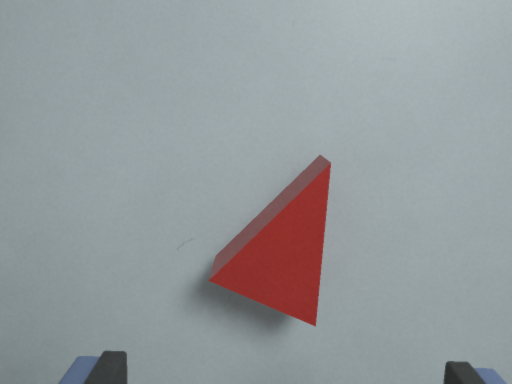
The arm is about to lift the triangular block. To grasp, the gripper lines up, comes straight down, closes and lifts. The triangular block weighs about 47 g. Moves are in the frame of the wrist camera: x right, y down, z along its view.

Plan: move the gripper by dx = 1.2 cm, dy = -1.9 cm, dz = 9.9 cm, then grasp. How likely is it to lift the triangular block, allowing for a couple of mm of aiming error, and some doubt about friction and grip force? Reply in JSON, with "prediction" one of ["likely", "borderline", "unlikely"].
{"prediction": "likely"}

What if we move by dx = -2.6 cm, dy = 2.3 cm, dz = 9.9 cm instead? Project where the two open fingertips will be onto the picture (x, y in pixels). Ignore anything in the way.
(130, 342) and (306, 348)

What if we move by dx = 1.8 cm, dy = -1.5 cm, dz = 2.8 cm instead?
(205, 295) and (462, 303)

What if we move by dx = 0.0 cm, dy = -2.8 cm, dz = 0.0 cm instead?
(127, 273) and (442, 283)
